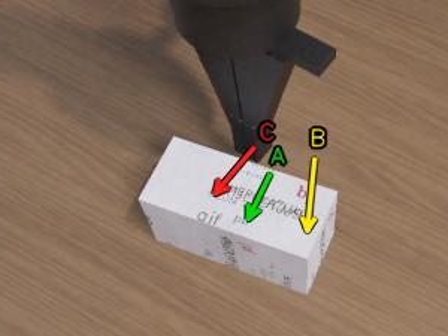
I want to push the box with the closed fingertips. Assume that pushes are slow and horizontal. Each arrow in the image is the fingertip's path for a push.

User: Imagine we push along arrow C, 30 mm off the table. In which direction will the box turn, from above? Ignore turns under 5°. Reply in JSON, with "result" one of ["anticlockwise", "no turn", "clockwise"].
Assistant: {"result": "anticlockwise"}
